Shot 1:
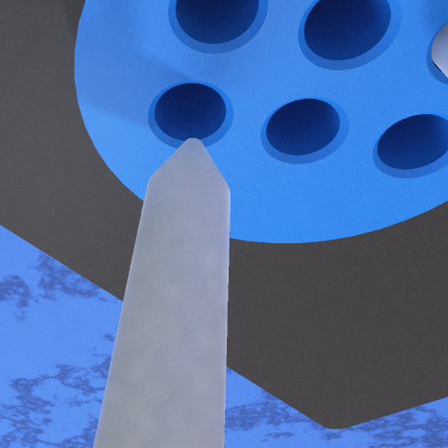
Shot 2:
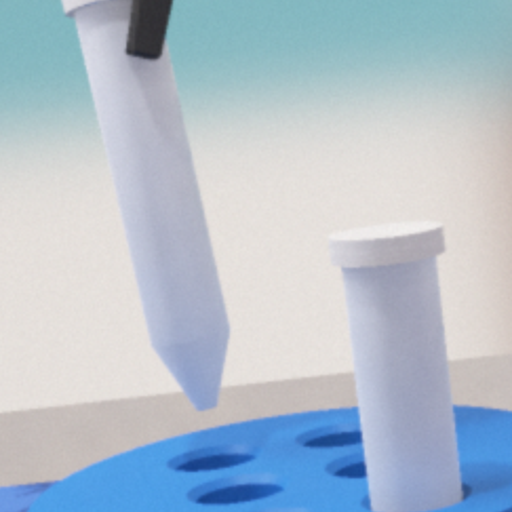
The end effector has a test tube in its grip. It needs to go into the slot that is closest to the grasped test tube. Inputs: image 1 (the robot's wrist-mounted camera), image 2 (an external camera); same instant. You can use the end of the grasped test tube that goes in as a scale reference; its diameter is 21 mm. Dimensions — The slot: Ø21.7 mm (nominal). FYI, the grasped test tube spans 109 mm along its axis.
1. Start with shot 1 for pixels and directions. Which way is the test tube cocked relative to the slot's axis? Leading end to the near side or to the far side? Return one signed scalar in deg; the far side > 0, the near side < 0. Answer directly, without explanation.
-1

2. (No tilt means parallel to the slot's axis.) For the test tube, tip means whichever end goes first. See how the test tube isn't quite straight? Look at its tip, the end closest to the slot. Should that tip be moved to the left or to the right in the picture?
Left

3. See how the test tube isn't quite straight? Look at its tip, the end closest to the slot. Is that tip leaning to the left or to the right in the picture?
Right

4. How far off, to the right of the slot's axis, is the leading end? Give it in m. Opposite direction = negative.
0.000
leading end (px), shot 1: x=193, y=145
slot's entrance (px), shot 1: x=190, y=117
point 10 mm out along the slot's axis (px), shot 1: x=192, y=137
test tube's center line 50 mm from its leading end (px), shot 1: x=175, y=302
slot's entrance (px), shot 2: x=214, y=457
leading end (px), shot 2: x=207, y=408
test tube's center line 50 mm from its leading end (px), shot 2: x=164, y=218
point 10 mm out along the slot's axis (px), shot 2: x=209, y=421
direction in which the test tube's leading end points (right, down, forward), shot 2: [0.20, 0.97, 0.17]
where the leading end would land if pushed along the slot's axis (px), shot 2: x=214, y=457
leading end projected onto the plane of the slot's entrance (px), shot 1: x=190, y=117

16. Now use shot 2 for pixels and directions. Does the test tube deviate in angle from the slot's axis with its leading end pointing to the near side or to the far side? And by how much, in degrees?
near side, 7 degrees

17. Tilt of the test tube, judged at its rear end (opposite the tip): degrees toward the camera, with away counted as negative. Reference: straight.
-7°

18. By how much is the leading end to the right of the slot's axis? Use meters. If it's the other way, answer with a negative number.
0.000
